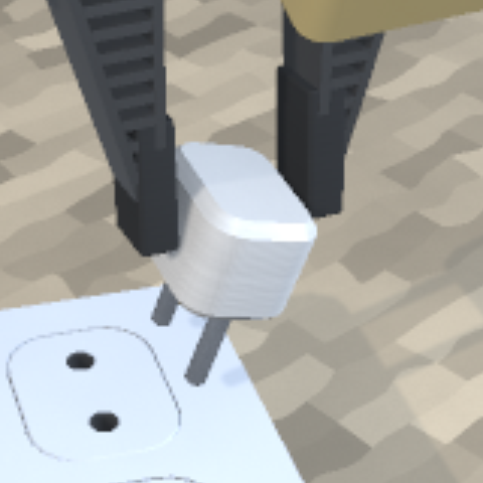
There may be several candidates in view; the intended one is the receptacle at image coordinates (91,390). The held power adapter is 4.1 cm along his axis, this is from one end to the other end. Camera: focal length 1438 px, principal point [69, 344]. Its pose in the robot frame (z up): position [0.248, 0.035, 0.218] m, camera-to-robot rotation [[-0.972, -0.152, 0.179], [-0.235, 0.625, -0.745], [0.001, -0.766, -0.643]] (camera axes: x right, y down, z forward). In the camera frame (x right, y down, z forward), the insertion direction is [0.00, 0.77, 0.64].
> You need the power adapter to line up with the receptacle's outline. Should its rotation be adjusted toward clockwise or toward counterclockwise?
It should be adjusted toward clockwise.

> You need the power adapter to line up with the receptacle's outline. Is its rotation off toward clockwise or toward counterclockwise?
It's off toward counterclockwise.

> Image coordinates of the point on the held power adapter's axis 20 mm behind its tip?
[208, 271]

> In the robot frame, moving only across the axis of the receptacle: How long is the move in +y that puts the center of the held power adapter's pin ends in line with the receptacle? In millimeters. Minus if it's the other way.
+11.0

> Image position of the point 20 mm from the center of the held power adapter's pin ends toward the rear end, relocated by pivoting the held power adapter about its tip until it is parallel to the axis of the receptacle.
[181, 272]

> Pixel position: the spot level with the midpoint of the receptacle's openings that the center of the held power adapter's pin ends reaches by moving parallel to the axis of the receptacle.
[175, 367]

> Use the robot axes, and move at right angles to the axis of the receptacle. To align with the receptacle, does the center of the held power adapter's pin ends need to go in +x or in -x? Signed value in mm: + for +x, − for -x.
+15.2

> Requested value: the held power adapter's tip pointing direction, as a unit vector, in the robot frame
[0.25, 0.13, -0.96]

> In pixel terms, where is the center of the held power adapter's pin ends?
[176, 350]

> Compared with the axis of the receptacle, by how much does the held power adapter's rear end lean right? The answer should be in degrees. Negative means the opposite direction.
+15

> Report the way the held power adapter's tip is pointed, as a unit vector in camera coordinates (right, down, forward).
[-0.27, 0.78, 0.57]

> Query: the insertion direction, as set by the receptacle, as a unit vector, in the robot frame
[0.00, 0.00, -1.00]

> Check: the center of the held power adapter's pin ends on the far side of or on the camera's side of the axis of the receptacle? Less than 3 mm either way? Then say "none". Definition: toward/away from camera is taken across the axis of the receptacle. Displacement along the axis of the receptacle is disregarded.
far side

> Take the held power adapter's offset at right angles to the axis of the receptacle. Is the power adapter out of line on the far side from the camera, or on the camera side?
On the far side from the camera, 8.2 mm.

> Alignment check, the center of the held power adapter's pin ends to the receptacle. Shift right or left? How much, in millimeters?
16.9 mm left

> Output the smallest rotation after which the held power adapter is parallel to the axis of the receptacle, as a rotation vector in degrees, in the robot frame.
[-7, 14, 0]

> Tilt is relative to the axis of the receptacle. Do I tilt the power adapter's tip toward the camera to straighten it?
No.

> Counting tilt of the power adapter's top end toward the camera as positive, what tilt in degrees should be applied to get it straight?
5°
